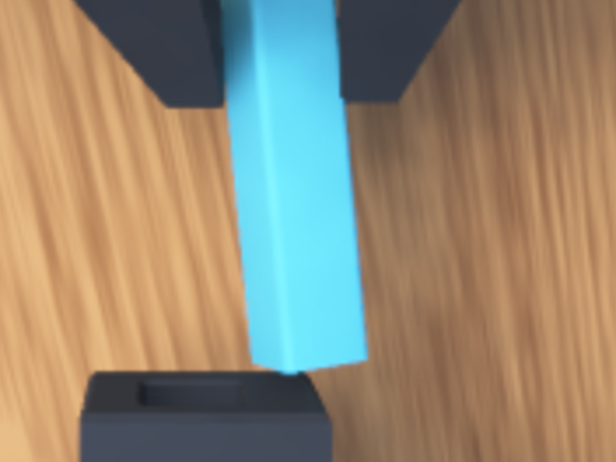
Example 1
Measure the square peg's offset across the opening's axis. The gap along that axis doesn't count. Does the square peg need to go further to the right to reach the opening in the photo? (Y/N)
N
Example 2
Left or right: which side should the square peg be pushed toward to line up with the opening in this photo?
left
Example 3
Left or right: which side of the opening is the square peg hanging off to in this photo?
right
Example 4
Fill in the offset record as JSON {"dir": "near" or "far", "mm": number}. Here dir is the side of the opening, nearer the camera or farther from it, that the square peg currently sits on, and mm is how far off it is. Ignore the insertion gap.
{"dir": "far", "mm": 10}
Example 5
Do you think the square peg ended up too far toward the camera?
No
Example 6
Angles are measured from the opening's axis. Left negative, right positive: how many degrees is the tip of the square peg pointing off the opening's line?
5.9°
